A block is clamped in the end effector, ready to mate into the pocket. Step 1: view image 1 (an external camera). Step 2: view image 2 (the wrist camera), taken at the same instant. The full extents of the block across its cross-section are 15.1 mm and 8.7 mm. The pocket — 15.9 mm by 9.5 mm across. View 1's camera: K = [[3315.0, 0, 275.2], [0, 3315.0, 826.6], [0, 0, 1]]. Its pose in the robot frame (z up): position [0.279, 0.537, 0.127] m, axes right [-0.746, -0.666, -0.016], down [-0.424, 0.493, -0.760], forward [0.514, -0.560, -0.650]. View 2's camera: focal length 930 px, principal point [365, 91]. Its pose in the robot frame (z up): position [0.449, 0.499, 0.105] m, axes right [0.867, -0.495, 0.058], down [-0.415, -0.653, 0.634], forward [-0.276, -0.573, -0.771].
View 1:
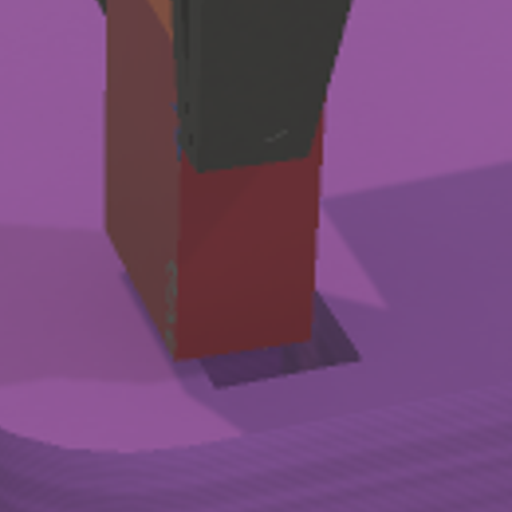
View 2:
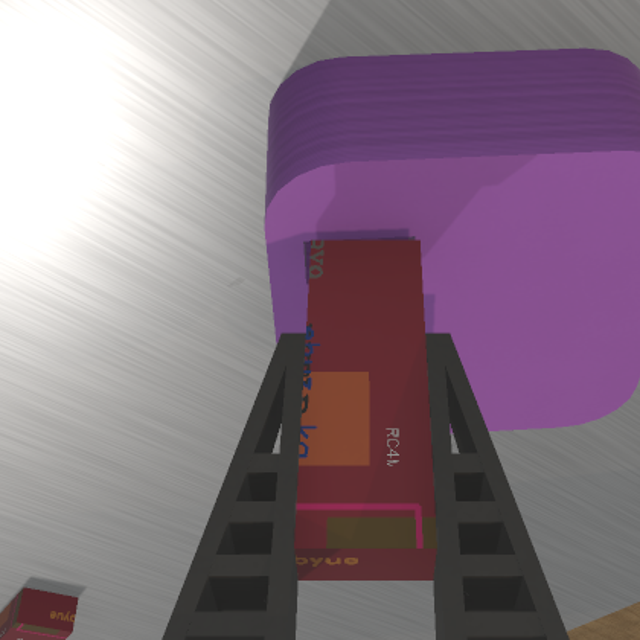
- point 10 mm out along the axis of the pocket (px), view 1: [245, 167]
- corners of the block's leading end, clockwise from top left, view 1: [103, 228], [234, 210], [311, 341], [174, 362]
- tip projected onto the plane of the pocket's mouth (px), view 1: [206, 310]
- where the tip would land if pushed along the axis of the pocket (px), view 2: [364, 248]
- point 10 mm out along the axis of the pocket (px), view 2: [363, 317]
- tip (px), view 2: [365, 259]
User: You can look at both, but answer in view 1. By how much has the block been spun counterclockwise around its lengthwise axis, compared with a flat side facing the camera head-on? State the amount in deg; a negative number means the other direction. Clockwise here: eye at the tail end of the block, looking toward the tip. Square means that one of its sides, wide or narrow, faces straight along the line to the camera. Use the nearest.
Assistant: 19
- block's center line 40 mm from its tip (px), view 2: [365, 552]
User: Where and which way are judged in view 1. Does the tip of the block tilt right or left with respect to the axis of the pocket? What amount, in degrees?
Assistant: left, 3°
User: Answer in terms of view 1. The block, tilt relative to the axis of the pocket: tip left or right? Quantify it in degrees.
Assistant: left, 3°
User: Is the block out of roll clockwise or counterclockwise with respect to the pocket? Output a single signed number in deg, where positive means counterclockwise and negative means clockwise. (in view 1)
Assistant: 0
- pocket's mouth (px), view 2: [359, 260]
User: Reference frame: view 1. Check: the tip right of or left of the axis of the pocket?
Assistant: left
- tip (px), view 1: [205, 283]
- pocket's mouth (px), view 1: [248, 309]
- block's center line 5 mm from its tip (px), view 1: [207, 214]
